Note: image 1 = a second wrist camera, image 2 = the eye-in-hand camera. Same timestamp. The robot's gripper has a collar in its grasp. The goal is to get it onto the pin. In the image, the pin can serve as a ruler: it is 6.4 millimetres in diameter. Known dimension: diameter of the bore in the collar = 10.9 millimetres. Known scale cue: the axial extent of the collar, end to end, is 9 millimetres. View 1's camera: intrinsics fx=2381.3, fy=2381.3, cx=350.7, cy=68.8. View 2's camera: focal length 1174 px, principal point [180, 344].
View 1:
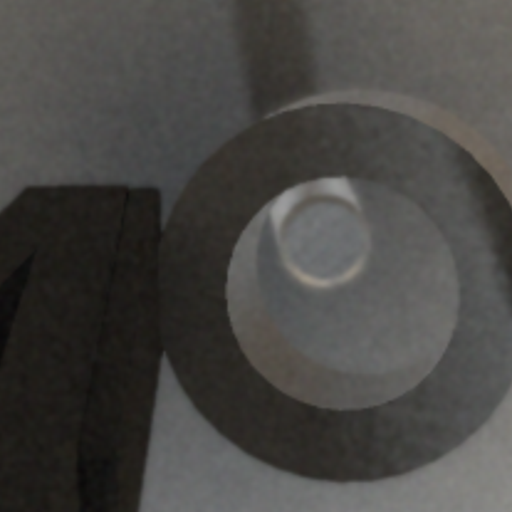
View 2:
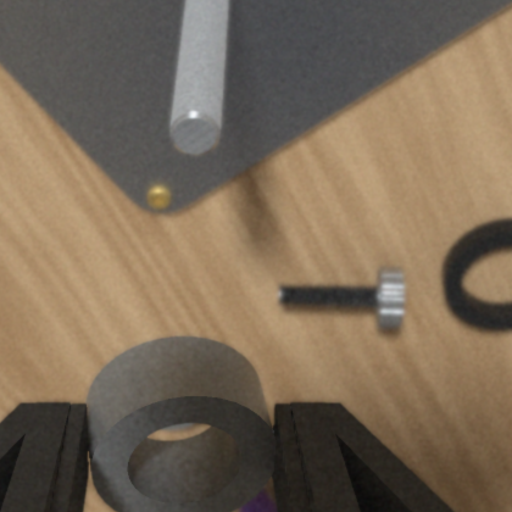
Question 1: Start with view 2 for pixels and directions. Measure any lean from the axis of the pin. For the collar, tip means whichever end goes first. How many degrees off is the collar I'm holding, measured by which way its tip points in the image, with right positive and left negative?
-10°

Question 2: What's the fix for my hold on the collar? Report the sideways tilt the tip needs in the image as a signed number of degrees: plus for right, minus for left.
10°

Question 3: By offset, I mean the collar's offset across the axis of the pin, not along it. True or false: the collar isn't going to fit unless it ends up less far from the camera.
True

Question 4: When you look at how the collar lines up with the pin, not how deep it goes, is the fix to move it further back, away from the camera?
No

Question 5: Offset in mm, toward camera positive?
-4.5 mm
